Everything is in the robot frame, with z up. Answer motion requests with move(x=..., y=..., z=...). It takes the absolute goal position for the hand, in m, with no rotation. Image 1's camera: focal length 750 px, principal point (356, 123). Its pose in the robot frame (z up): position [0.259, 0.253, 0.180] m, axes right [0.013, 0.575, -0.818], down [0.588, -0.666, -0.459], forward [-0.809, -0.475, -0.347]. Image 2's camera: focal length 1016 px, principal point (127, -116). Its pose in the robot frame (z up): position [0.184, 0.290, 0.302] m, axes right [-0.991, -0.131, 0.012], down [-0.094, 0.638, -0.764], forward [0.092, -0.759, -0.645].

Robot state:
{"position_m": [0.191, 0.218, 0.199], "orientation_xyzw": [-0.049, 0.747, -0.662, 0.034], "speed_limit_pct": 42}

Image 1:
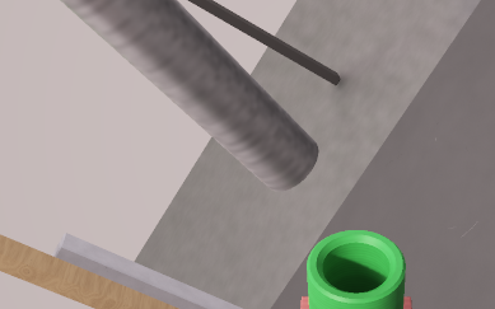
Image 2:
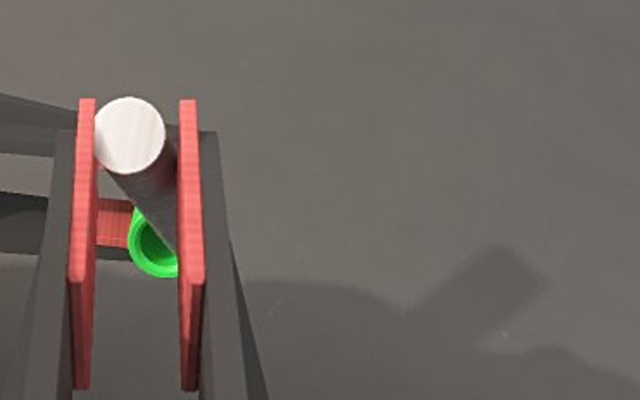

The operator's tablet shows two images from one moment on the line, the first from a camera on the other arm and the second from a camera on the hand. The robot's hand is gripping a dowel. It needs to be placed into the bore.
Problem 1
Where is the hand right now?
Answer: [0.191, 0.218, 0.199]
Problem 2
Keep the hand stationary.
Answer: move(x=0.191, y=0.218, z=0.199)
